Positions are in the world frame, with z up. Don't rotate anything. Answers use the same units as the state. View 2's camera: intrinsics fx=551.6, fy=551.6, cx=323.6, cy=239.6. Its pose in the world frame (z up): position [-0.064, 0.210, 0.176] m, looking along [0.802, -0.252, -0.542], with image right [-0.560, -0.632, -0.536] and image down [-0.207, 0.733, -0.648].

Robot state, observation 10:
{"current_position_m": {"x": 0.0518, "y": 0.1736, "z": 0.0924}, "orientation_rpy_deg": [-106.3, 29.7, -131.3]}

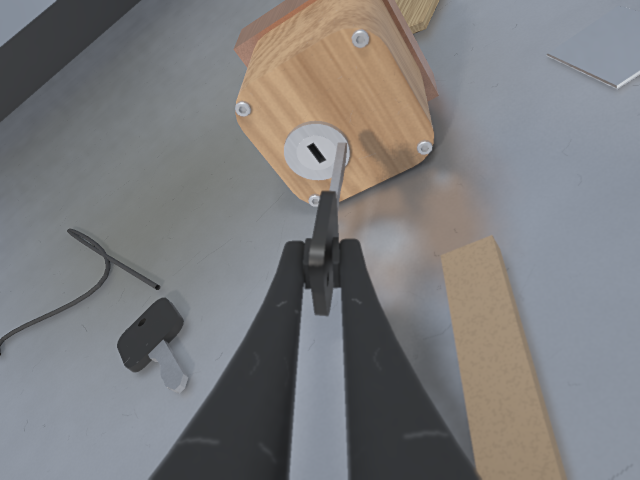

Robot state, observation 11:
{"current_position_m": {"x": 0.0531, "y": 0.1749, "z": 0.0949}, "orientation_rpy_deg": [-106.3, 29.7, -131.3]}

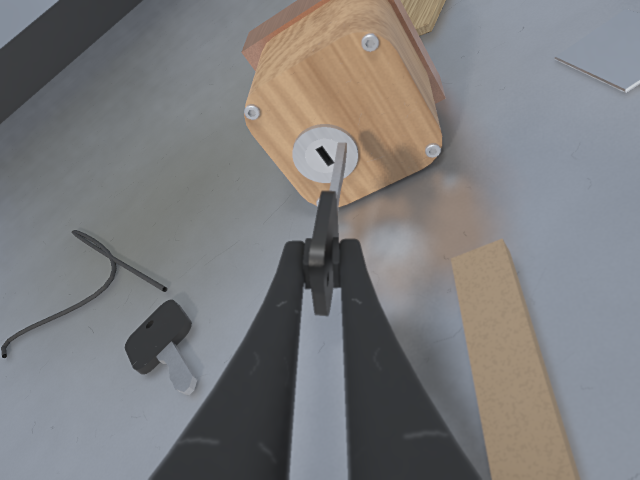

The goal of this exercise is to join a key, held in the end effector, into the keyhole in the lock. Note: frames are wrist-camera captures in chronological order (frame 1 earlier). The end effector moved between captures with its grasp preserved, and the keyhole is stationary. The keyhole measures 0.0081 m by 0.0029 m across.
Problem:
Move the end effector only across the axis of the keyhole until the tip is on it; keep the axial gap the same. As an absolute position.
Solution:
{"x": 0.0608, "y": 0.1827, "z": 0.0889}
